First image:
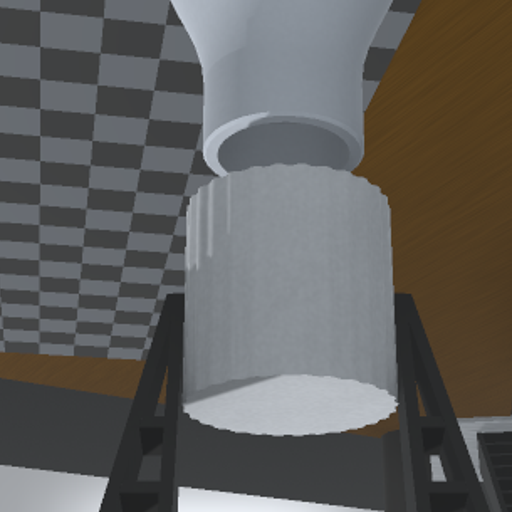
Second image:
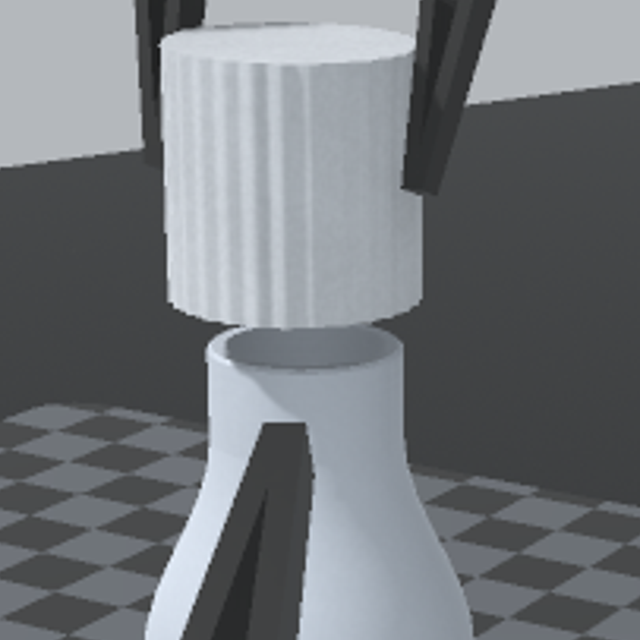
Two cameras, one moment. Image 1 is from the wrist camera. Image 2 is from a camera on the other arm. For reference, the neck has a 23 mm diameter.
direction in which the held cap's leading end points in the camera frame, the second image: [-0.03, 0.94, 0.33]

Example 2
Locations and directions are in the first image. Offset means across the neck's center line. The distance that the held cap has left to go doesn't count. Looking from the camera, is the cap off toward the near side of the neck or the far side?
Far side

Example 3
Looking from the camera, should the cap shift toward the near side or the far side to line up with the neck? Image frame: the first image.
Near side

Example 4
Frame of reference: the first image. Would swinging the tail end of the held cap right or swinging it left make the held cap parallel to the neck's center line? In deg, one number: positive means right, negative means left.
0
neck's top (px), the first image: (283, 156)
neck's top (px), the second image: (305, 343)
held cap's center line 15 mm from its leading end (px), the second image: (293, 167)
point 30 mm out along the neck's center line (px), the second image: (301, 89)
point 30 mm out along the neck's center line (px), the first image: (285, 355)
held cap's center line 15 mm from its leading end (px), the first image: (289, 309)
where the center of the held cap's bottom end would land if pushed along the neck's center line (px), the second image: (297, 353)
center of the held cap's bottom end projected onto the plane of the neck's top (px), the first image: (287, 169)
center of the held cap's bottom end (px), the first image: (288, 212)
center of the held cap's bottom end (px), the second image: (296, 295)

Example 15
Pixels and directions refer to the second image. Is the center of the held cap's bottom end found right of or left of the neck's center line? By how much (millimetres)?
1 mm left

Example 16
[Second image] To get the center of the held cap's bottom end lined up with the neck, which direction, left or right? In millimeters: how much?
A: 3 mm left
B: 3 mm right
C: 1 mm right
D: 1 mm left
C
